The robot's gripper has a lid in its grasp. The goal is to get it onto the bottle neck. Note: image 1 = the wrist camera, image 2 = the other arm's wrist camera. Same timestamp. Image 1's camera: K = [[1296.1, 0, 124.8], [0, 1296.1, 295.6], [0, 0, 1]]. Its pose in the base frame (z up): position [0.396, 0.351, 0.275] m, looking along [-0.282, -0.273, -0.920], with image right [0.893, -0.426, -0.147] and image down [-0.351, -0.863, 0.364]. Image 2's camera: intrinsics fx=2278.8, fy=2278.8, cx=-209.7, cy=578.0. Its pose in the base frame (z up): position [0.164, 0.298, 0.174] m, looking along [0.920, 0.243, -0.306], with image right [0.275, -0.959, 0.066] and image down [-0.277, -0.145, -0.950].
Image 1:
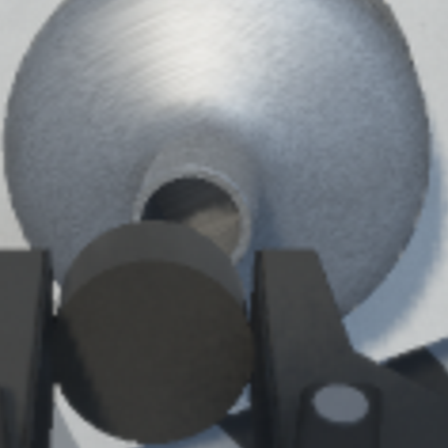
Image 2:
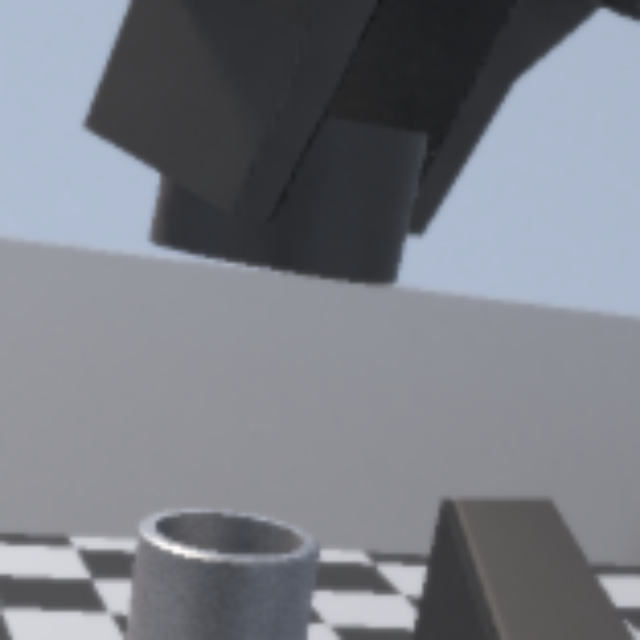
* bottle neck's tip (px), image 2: (229, 533)
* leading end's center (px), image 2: (270, 263)
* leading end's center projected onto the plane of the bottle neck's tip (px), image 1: (176, 236)
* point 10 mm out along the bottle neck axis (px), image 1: (182, 251)
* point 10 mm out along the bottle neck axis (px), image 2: (243, 423)
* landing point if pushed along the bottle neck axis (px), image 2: (233, 541)
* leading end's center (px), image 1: (152, 307)
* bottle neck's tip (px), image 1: (190, 225)
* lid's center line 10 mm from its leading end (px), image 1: (152, 345)
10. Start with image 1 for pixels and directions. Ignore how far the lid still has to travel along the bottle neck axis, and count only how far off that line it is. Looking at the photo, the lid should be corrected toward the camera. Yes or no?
Yes
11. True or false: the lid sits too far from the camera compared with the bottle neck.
True
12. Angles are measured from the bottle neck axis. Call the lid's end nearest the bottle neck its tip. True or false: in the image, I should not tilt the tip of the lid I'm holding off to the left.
True
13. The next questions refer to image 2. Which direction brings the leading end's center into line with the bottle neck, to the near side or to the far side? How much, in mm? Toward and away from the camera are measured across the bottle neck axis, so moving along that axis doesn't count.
2.3 mm to the far side
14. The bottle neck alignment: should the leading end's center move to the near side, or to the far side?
far side
